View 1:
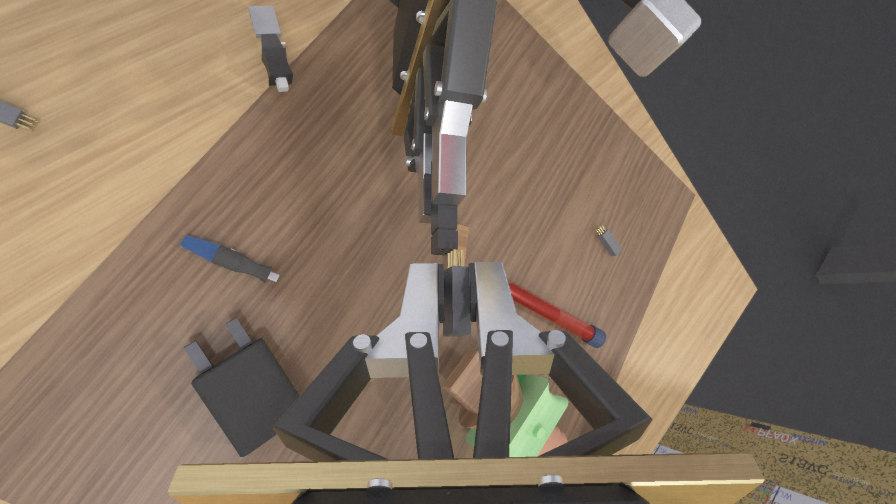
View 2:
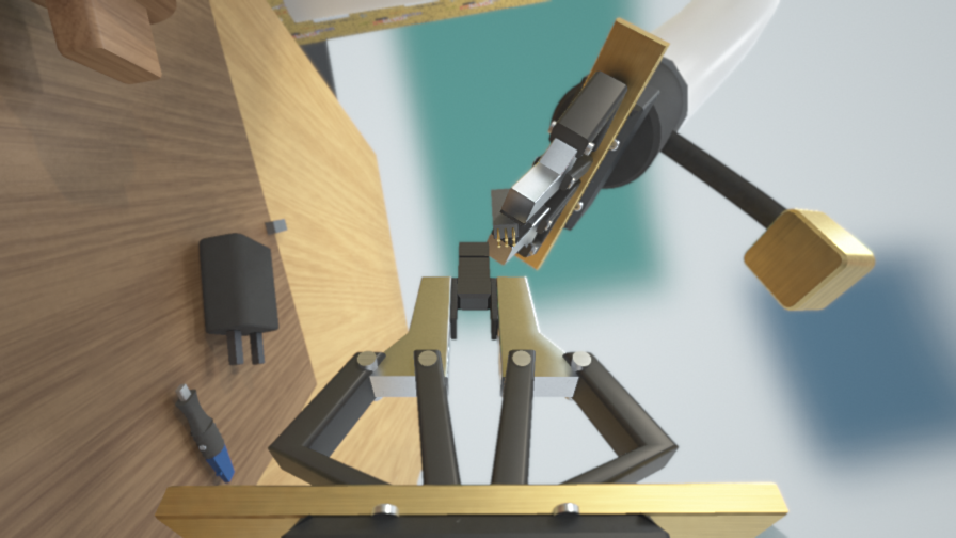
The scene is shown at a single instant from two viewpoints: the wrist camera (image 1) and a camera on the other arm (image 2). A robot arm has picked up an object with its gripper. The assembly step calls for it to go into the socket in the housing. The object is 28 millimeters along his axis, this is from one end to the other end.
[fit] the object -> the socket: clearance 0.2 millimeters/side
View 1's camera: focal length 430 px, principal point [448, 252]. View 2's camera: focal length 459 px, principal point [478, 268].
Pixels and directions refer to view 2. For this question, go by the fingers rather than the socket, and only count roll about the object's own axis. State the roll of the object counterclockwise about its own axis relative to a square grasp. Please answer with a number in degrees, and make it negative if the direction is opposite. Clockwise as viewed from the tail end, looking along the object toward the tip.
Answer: -23
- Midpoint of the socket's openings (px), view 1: [444, 251]
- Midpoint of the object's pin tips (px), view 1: [455, 251]
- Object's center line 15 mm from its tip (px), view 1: [456, 296]
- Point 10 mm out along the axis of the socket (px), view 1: [444, 279]
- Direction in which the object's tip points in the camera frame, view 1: [-0.01, -0.97, 0.26]
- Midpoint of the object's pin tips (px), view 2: [506, 242]
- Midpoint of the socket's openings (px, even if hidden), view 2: [473, 250]
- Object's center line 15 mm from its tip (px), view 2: [504, 215]
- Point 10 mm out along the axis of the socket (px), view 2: [473, 230]
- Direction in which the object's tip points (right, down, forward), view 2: [0.01, 0.70, -0.72]
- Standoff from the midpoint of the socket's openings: 2.9 mm
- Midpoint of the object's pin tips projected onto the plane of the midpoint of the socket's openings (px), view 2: [507, 248]
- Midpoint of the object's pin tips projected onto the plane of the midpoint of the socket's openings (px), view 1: [455, 243]
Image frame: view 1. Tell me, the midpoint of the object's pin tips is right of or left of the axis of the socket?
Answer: Right
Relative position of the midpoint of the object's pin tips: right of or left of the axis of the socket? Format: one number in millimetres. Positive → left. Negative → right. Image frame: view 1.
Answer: -3.9
